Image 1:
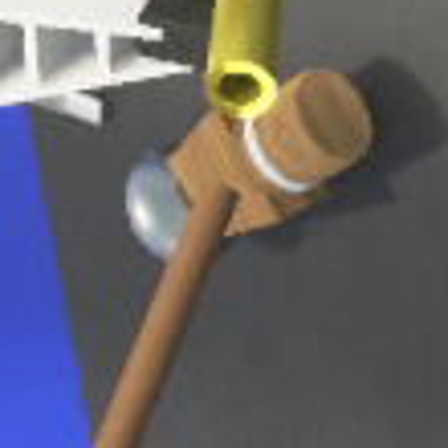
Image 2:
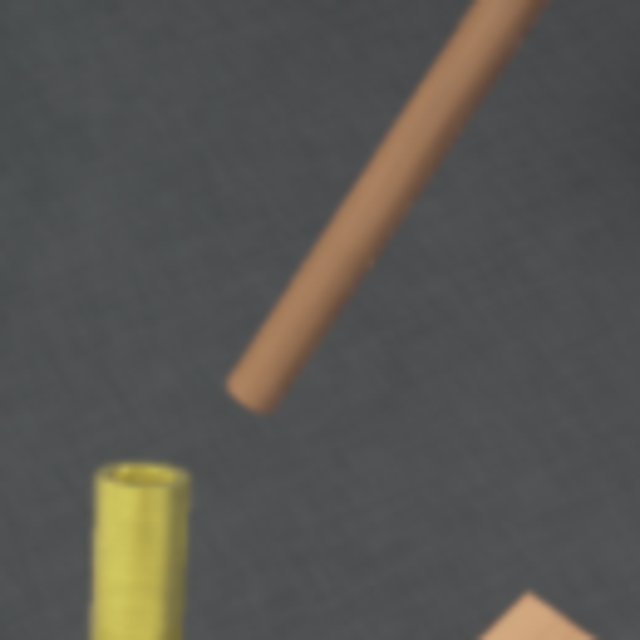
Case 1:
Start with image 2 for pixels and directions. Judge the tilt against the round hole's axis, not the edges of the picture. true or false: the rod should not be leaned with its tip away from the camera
true
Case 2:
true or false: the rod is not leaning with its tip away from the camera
false
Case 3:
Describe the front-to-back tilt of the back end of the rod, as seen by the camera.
Leaning toward the camera
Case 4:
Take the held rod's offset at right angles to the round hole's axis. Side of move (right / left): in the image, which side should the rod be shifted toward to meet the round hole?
Left
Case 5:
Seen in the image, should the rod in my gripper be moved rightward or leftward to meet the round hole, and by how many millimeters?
Leftward, 8.9 mm
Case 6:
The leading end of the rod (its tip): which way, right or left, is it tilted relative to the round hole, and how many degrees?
Left, 27°
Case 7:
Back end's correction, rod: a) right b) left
b
